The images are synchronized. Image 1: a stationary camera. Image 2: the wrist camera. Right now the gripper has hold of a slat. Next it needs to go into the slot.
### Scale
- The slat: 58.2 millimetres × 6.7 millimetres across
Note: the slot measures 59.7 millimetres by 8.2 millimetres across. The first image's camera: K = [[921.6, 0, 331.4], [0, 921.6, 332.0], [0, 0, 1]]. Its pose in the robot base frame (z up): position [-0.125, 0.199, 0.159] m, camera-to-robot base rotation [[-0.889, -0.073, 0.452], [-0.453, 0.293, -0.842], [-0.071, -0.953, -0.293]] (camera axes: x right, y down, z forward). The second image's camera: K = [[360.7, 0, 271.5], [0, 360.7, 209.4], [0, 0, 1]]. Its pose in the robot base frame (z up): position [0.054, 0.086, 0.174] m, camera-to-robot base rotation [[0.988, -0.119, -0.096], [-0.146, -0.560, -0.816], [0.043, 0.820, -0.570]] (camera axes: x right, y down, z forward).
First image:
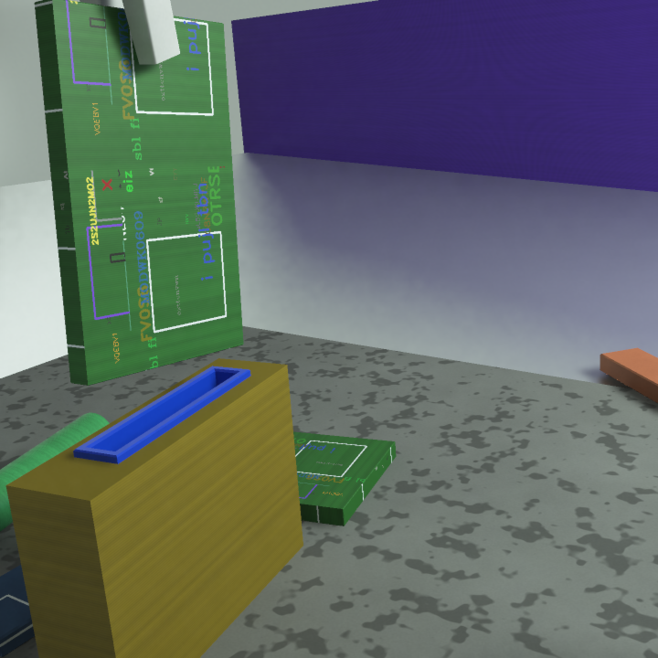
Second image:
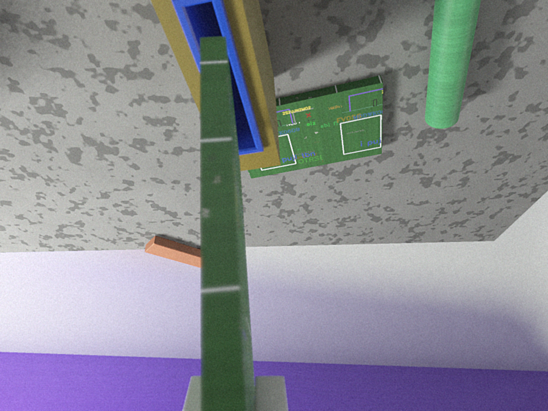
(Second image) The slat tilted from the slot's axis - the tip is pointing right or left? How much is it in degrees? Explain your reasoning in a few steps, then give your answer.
Tip at (224, 115)
50 mm back along its center line: (230, 257)
If it were straight, that would be at (218, 248)
The difference has a component of 13.3 px right
At about 3.89 px/mm, that's 13.3 / 3.89 = 3.4 mm
Its rear end leans asin(3.4 / 50) = 4° that way, so its tip points left
Answer: 4° left

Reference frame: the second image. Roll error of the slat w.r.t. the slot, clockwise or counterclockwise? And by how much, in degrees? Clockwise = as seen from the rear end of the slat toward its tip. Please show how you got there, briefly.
Across its tip, its midline runs from (214, 115) to (234, 114)
Matched to the slot, that would run from (214, 117) to (234, 113)
So it's rolled about 10° clockwise
Answer: 10° clockwise

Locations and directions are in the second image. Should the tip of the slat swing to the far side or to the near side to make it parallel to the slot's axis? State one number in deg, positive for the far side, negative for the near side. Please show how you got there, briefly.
Tip at (224, 115)
50 mm back along its center line: (230, 257)
If it were straight, that would be at (218, 248)
The difference has a component of 10.0 px to the far side
At about 1.83 px/mm, that's 10.0 / 1.83 = 5.5 mm
Its rear end leans asin(5.5 / 50) = 6° that way, so its tip points to the near side
Answer: 6

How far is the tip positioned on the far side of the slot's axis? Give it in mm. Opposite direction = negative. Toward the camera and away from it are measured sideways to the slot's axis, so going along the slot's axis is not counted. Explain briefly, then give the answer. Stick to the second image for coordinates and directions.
The second image: tip at (224, 115), slot at (226, 91)
The first image: tip at (164, 362), slot at (170, 405)
Let g be the gap along the axis, d the offset away from the second image's camera, and s the offset to the right in the second image
s ≈ -0.4 mm
In the second image it looks 7.6 mm out along the axis: 0.6 g + 0.8 d = 7.6
In the first image it looks 11.9 mm out along the axis: 0.94 g + 0.2 d + 0.29 s = 11.9
Solving: g = 12.8 mm, d = -0.1 mm
Answer: -0.1
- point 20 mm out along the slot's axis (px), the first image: (161, 337)
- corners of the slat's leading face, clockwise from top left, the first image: (70, 383), (227, 343), (243, 344), (88, 385)
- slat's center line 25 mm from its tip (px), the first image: (157, 272)
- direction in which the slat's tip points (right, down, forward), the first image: [0.04, 0.98, 0.17]
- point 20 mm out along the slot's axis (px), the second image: (225, 130)
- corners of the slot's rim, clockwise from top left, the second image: (184, 8), (211, 2), (256, 148), (236, 151)
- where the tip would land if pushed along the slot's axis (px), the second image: (225, 90)
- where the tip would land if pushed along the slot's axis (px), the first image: (170, 406)
